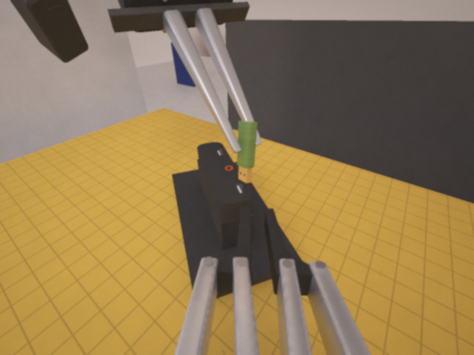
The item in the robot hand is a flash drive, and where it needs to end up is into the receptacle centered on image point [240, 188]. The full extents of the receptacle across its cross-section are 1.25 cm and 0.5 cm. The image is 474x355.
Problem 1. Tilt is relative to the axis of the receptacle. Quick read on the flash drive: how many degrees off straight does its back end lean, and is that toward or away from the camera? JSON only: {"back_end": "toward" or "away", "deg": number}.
{"back_end": "away", "deg": 19.3}
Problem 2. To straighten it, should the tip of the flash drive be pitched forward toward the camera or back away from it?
The tip should be pitched back away from the camera.
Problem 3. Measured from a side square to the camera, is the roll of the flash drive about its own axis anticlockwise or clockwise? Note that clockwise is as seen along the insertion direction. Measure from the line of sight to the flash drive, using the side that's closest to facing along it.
anticlockwise
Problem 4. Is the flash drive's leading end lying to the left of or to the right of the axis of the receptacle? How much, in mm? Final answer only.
right, 3.5 mm
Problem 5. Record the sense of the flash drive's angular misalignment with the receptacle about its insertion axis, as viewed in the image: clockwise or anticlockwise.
anticlockwise
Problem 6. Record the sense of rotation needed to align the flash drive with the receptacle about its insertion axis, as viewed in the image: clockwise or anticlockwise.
clockwise
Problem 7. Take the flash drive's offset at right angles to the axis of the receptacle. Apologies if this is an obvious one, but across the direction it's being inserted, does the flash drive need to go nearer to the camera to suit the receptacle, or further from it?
further
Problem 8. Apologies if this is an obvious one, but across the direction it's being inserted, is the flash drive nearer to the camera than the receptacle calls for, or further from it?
nearer
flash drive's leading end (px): (244, 180)
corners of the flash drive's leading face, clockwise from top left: (238, 178), (242, 178), (251, 182), (246, 183)
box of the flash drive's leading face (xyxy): [238, 178, 251, 183]
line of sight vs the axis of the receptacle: 50.1°
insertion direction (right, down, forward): [0.00, 0.80, 0.60]
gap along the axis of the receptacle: 18.5 mm
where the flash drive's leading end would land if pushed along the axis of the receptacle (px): (244, 198)
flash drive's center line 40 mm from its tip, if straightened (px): (245, 133)
